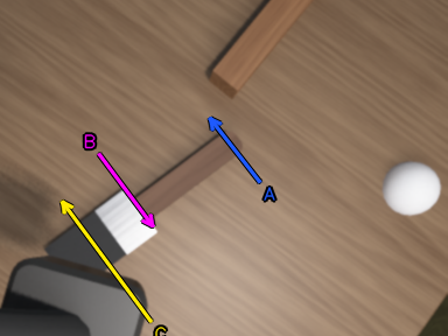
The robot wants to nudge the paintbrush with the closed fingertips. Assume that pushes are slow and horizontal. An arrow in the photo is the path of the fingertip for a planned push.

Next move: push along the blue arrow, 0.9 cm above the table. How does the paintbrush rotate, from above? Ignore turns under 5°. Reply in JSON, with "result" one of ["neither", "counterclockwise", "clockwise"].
{"result": "counterclockwise"}
